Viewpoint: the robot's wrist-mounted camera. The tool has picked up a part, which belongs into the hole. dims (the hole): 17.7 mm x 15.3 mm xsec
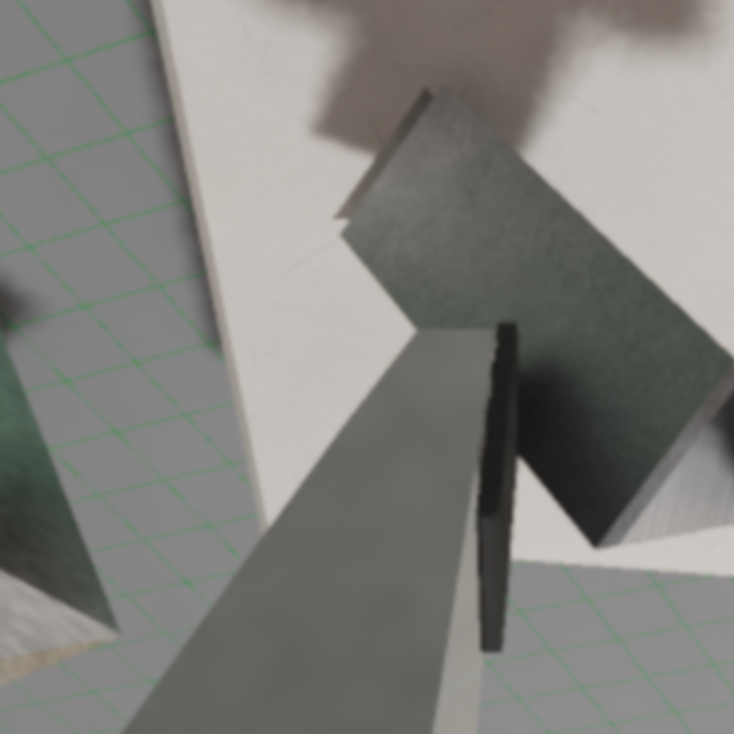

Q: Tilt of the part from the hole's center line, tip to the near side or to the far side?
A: far side
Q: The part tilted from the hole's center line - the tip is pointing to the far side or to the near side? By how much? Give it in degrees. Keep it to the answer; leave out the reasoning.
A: 22 degrees to the far side
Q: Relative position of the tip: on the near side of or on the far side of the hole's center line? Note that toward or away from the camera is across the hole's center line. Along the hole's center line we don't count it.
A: near side
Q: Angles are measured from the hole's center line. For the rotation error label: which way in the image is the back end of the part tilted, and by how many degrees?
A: Right, 29°
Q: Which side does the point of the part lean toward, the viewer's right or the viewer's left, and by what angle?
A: The viewer's left, 29°
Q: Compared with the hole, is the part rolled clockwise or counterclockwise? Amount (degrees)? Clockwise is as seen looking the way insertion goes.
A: 13 degrees clockwise
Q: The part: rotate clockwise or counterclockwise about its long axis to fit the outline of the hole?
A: counterclockwise
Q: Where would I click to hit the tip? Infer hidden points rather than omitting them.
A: [426, 177]
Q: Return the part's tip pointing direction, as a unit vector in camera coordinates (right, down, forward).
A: [-0.49, -0.46, 0.74]
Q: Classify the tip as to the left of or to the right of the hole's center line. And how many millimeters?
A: 0.5 mm left
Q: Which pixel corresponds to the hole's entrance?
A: [432, 182]
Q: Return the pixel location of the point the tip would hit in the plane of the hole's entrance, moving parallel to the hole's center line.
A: [432, 152]
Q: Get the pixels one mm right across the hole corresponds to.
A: 12.2
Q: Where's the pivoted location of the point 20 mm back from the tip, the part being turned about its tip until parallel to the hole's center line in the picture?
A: [384, 366]
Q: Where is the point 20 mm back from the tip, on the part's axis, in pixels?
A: [538, 295]
